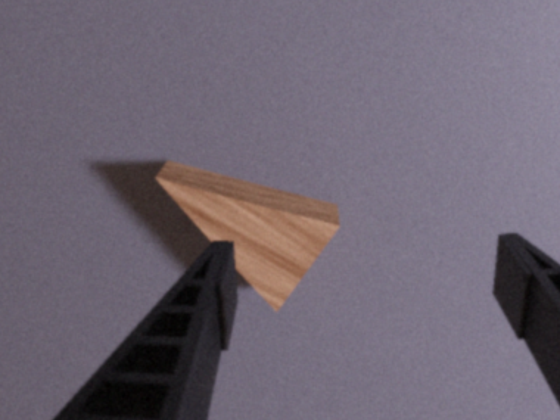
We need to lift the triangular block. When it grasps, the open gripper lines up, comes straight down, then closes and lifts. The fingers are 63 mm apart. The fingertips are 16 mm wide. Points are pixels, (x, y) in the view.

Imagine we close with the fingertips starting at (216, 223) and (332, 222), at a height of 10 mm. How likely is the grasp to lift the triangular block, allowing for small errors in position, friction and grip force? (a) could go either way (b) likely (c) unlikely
c
